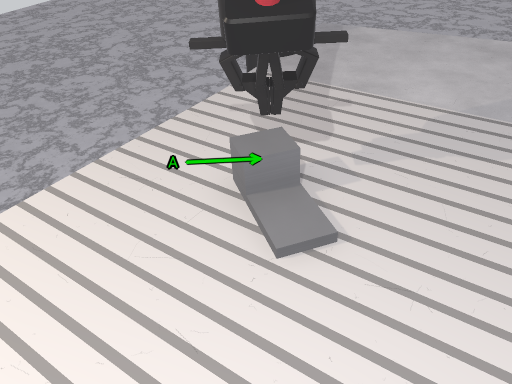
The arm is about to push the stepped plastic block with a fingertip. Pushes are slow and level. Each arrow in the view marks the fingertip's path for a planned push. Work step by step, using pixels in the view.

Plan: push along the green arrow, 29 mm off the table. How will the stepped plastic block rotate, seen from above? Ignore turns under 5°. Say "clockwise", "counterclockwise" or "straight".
Center of mass: [271, 178]
Path: [187, 162] to [259, 158]
Looking along the push, its line passes 11 mm left of the center of mass.
Pushing on the left turns it clockwise.
Answer: clockwise
